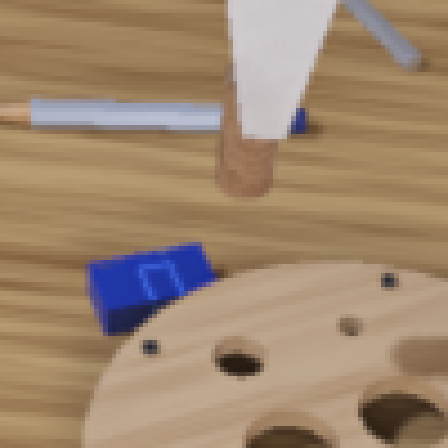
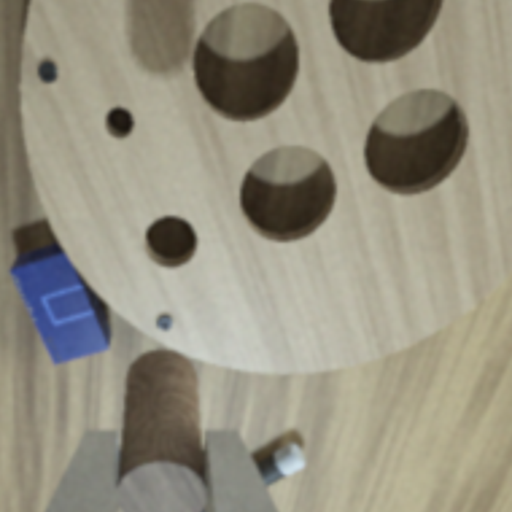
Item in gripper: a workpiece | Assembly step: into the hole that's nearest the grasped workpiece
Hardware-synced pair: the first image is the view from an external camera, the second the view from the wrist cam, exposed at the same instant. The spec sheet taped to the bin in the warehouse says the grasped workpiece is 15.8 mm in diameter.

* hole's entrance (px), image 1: (240, 357)
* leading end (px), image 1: (244, 179)
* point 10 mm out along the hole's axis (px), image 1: (242, 334)
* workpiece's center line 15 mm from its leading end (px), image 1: (248, 140)
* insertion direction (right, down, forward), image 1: [-0.03, 0.69, 0.72]
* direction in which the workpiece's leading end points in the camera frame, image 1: [-0.02, 0.67, 0.75]
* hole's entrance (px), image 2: (170, 242)
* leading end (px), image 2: (161, 380)
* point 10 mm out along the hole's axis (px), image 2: (169, 254)
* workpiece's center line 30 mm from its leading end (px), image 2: (161, 465)
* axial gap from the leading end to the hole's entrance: 7.26 cm
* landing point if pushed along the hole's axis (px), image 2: (170, 256)
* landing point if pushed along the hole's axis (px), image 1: (225, 356)
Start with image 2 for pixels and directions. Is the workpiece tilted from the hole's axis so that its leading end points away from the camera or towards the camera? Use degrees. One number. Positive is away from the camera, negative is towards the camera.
-0.1
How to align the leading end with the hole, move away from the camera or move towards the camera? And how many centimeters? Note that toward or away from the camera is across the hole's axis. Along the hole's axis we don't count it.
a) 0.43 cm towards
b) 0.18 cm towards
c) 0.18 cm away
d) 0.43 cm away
a
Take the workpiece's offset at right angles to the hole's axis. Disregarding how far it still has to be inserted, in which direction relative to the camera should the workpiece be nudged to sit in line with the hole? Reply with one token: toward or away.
toward
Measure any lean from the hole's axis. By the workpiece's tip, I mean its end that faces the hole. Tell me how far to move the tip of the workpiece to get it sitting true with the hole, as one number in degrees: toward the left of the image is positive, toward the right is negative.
-2.2°
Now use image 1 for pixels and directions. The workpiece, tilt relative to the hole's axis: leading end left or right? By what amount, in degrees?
0.0°
